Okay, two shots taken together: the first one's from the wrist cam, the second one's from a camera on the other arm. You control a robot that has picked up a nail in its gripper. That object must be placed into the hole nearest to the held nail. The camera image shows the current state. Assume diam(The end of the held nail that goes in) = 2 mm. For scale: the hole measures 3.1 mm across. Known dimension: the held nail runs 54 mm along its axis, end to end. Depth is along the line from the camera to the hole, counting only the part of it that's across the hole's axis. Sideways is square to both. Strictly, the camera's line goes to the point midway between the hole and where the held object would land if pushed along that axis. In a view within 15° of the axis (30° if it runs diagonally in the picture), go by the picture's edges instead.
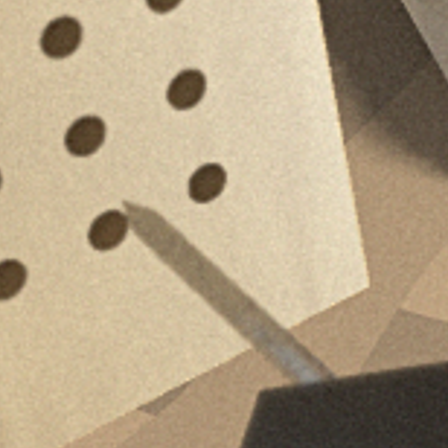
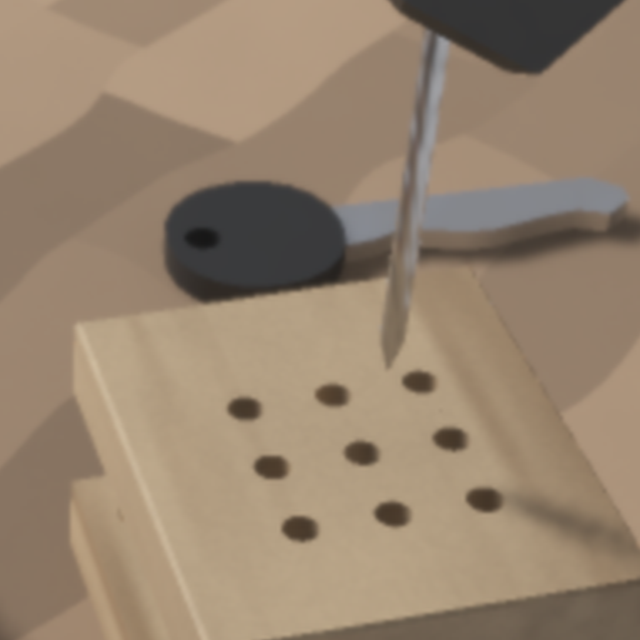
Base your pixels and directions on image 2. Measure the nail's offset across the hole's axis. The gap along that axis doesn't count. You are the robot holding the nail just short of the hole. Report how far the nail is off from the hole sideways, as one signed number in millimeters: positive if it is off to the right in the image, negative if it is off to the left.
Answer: +1 mm

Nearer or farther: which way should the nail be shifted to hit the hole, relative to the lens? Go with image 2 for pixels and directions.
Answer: Nearer

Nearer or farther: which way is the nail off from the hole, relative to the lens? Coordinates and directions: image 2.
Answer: Farther

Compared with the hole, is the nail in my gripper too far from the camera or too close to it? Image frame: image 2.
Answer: It's too far from the camera.
